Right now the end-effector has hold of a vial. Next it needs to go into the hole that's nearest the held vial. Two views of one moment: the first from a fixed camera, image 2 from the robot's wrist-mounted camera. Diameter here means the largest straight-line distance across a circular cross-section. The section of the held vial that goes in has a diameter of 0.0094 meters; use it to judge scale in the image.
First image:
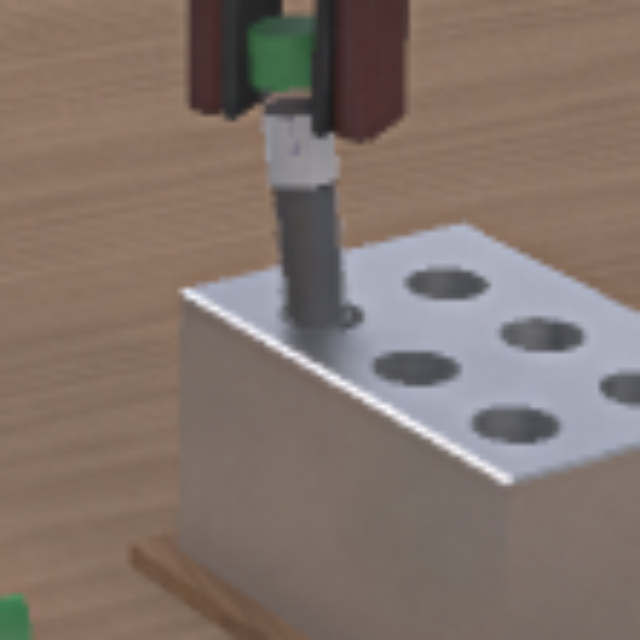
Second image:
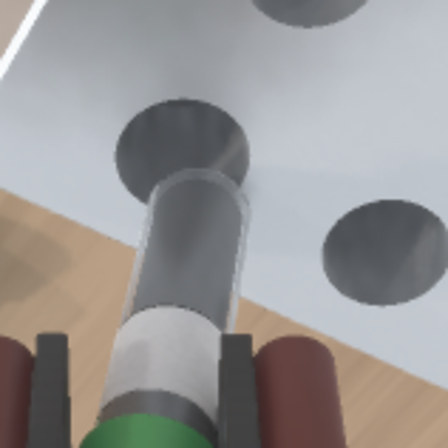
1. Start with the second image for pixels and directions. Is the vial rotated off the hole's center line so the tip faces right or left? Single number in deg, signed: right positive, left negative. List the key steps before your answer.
Tip at (200, 207)
30 mm back along its center line: (158, 423)
If it were straight, that would be at (210, 426)
The difference has a component of 51.5 px left
At about 12.97 px/mm, that's 51.5 / 12.97 = 4.0 mm
Its rear end leans asin(4.0 / 30) = 8° that way, so its tip points right
So: 8
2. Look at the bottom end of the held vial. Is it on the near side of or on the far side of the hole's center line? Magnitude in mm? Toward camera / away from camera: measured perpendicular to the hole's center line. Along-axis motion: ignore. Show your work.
The second image: tip at (200, 207), hole at (182, 157)
The first image: tip at (317, 324), hole at (321, 315)
Let g be the gap along the axis, d the offset away from the second image's camera, and s the offset to the right in the second image
s ≈ 1.4 mm
In the second image it looks 4.6 mm out along the axis: 0.54 g + 0.84 d - 0.01 s = 4.6
In the first image it looks -1.3 mm out along the axis: 0.92 g - 0.36 d - 0.15 s = -1.3
Solving: g = 0.8 mm, d = 5.0 mm
So: far side, 5.0 mm
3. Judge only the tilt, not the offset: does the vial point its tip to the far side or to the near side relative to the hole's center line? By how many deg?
far side, 1°
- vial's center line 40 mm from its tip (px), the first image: (290, 48)
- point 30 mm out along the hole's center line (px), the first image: (327, 114)
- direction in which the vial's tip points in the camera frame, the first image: [0.10, 0.96, 0.27]
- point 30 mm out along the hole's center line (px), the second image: (189, 370)
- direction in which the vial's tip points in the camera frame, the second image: [0.13, -0.55, 0.83]
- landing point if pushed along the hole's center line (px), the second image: (199, 203)
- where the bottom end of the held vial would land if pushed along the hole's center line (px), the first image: (317, 329)
